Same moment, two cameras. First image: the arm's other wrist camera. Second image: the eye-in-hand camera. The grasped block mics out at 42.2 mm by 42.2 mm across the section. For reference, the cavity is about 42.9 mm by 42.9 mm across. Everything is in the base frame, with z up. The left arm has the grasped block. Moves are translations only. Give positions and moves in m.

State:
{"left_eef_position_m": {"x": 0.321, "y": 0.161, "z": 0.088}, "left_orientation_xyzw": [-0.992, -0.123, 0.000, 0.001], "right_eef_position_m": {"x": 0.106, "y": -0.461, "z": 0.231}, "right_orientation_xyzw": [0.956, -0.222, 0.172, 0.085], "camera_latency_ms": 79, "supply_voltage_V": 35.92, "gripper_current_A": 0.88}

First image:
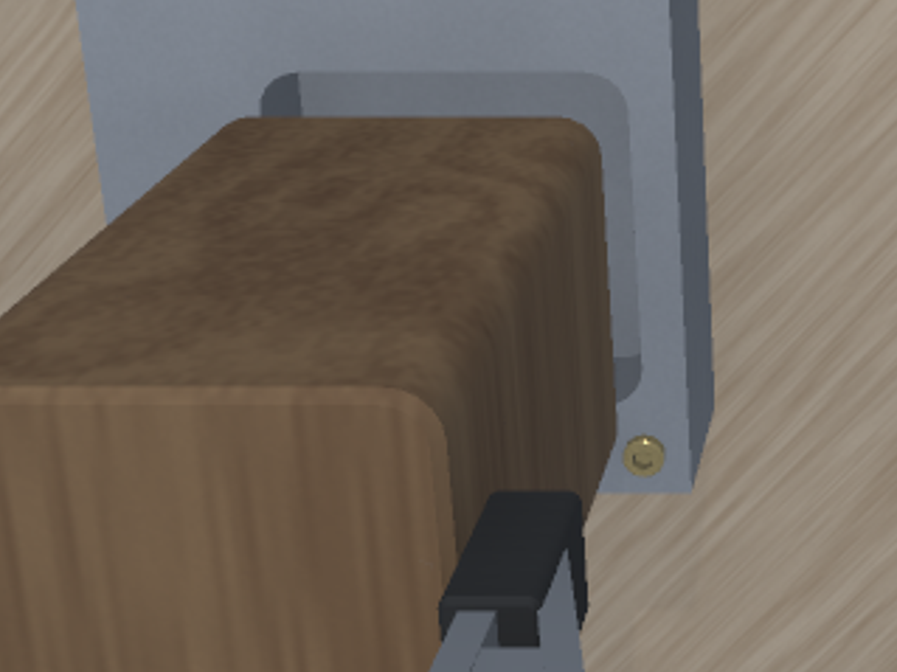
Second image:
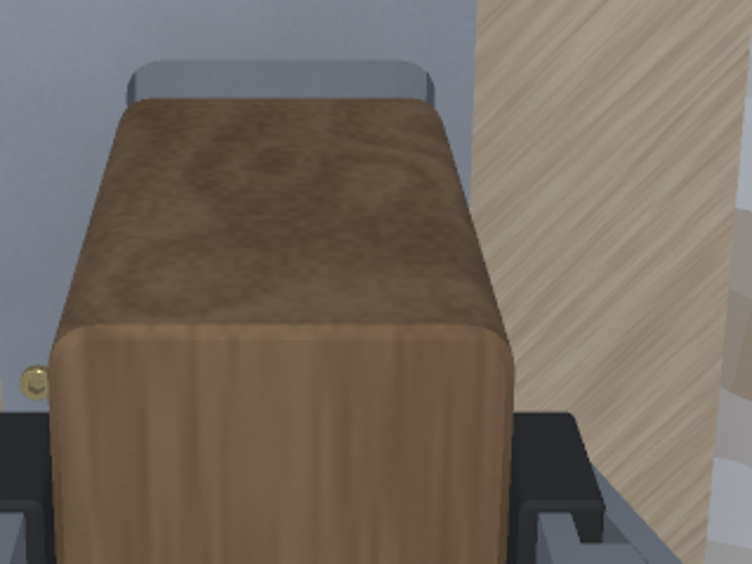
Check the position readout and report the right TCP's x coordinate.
0.106 m
